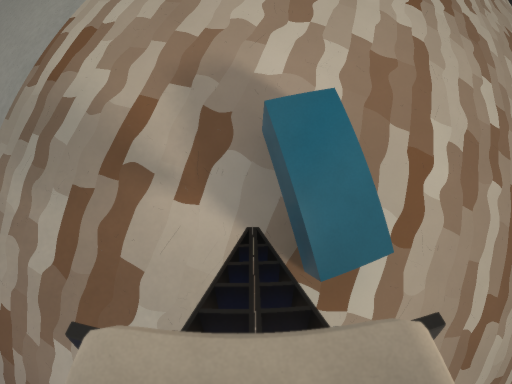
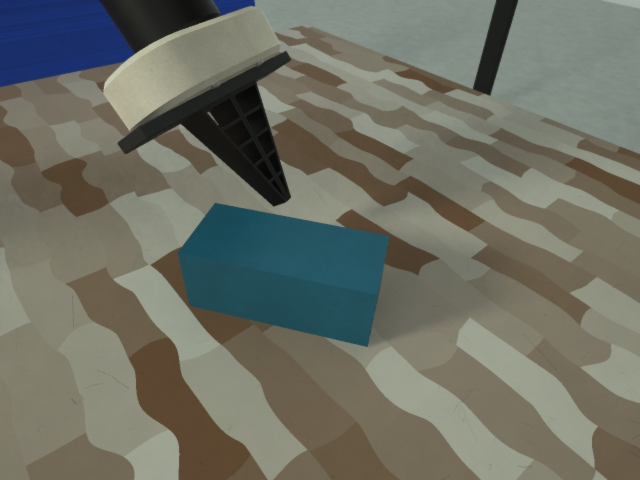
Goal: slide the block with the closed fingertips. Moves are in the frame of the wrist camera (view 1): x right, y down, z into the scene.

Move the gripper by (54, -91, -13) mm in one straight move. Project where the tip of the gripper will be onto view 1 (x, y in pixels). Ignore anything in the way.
(361, 49)

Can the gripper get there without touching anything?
No
